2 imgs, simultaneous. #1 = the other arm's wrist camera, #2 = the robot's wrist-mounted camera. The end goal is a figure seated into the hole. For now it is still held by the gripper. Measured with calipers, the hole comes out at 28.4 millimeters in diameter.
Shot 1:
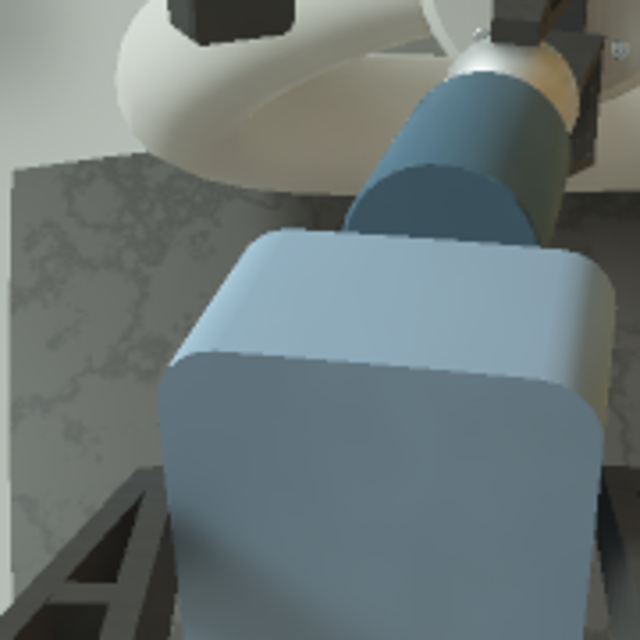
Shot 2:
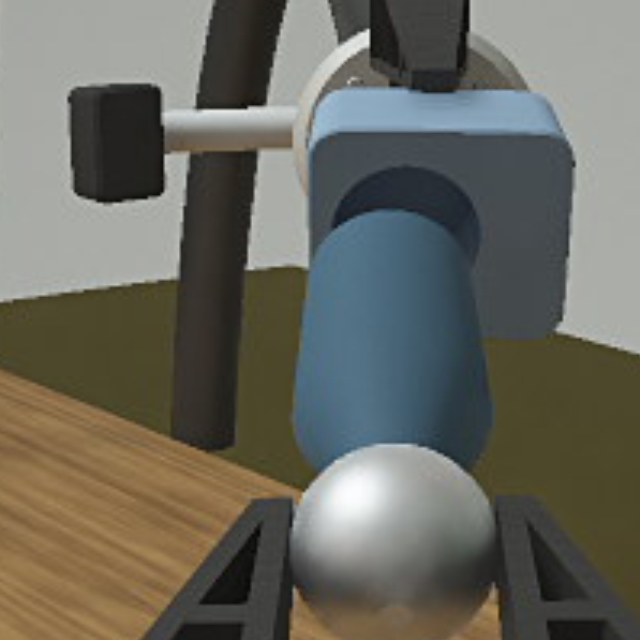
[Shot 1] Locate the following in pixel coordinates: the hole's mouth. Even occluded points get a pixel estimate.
x=421, y=380
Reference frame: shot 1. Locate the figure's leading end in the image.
x=439, y=256
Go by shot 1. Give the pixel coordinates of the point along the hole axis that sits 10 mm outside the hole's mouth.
x=434, y=341
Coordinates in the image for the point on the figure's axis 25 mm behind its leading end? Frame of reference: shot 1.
x=469, y=191
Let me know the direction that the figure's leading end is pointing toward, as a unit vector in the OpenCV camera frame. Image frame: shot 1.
[-0.21, 0.57, -0.80]
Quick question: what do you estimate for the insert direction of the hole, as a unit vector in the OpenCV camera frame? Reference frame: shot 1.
[-0.18, 0.58, -0.80]
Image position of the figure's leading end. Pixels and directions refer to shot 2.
x=389, y=285
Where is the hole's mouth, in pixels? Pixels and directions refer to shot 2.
x=405, y=237
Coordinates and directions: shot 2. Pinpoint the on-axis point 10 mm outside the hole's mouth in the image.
x=406, y=256
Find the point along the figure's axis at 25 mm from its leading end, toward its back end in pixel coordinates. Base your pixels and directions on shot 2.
x=391, y=355
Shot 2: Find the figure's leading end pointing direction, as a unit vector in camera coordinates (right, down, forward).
[-0.01, -0.60, 0.80]
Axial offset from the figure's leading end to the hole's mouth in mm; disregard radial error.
28.8 mm
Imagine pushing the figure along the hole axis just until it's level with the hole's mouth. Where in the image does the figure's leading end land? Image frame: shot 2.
x=389, y=225
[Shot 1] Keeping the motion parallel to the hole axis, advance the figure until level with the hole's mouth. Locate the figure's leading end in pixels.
x=402, y=355
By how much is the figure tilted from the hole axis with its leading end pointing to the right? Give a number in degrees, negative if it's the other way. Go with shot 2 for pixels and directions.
-0.2
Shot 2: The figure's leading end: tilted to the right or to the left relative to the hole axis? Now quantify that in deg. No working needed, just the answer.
0.2° left
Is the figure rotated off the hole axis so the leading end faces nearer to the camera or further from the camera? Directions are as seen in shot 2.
nearer
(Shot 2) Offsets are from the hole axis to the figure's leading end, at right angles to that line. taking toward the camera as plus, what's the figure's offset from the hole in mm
+2.4 mm
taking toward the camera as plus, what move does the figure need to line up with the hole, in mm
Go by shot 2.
-2.4 mm
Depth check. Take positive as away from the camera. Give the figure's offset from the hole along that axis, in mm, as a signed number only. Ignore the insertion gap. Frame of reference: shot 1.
-2.3
